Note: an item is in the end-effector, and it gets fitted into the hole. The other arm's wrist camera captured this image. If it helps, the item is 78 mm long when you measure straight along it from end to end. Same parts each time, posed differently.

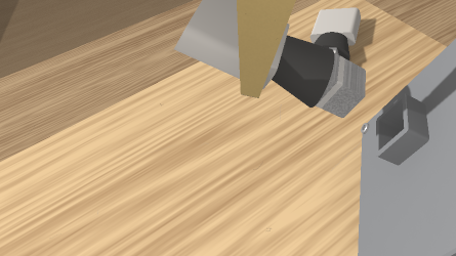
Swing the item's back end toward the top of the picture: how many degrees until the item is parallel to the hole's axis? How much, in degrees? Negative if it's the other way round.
0.0

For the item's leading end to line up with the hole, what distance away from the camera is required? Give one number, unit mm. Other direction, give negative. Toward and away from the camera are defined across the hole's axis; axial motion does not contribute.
-13.4

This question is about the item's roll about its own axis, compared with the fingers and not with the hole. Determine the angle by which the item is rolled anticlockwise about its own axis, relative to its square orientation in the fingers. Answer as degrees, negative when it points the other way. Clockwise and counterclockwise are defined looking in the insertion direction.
0.0

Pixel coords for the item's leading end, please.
[355, 94]

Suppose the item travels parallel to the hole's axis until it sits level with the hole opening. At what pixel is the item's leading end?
[384, 108]

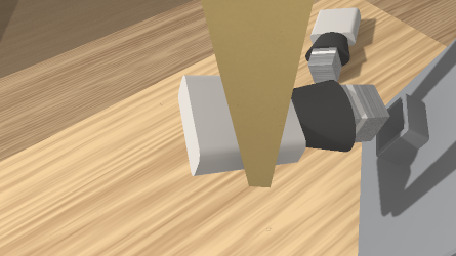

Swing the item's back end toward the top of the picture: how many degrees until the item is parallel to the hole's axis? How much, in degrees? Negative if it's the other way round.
23.5

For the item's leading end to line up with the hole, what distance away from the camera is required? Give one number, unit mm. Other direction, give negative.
1.2

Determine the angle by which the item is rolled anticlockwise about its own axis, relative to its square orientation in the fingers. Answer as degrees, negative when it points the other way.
-2.4

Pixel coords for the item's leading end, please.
[373, 112]

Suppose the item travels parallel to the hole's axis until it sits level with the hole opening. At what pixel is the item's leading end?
[392, 122]

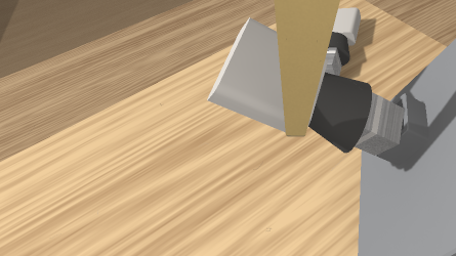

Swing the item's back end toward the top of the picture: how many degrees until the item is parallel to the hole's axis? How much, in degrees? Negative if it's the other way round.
0.0

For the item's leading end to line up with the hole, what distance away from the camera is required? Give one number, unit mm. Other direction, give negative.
3.7

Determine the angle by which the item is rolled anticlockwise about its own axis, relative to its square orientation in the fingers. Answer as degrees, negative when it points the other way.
-28.6

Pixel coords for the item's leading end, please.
[390, 132]

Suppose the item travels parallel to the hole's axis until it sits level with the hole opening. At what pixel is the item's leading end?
[390, 132]

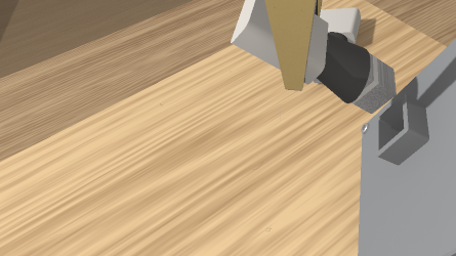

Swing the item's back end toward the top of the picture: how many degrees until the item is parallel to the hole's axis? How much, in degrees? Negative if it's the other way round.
-3.0

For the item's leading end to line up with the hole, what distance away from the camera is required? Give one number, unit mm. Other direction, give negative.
-18.9

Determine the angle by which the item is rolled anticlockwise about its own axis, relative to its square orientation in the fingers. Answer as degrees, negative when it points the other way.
0.4

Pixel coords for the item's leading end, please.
[383, 91]

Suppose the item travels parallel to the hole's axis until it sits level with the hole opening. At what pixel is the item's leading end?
[387, 93]

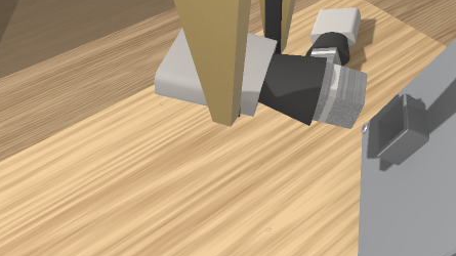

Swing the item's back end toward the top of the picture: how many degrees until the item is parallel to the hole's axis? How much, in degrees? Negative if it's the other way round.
11.3

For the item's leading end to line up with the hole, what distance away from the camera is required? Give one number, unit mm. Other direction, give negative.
2.4

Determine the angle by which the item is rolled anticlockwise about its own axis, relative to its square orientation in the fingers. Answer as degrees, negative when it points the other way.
-3.3

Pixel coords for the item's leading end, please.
[359, 101]

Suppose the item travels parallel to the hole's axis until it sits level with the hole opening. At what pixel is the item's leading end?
[395, 118]

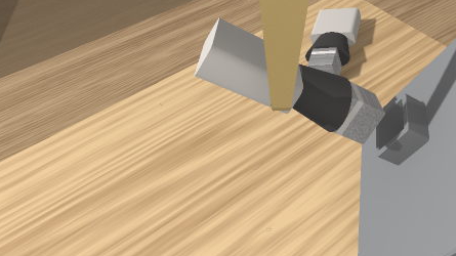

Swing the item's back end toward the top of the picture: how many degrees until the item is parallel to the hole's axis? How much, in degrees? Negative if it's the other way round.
0.7

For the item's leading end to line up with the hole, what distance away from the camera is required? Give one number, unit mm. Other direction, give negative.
-4.4

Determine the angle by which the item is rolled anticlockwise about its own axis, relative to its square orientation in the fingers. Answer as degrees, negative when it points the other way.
-7.8

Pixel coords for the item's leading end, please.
[370, 118]

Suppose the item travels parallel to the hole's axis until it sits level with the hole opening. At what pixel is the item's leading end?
[385, 125]

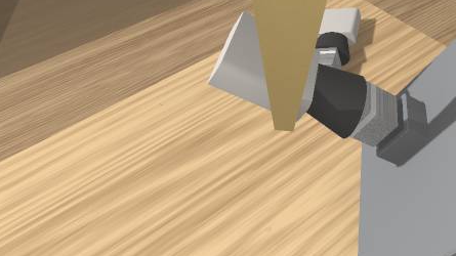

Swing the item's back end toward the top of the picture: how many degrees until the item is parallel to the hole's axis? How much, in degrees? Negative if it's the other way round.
0.0

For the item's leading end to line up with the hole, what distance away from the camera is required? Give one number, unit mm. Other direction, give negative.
0.0

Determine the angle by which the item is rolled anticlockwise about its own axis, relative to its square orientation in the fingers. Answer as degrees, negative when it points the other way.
0.0

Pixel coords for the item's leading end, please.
[385, 121]

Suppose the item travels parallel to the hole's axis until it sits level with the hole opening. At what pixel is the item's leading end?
[390, 124]

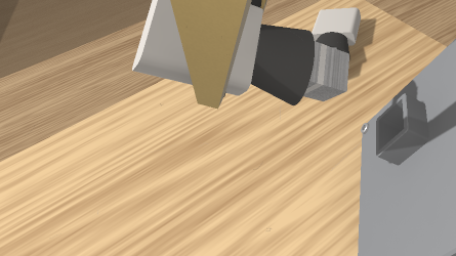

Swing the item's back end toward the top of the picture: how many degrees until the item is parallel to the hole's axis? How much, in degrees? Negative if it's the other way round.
8.6

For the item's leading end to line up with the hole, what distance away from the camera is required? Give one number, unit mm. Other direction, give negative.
-8.9

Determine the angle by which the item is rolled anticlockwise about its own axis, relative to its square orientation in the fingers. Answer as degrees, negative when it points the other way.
-11.9

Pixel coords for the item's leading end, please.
[337, 78]

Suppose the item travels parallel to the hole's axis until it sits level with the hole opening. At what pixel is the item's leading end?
[390, 105]
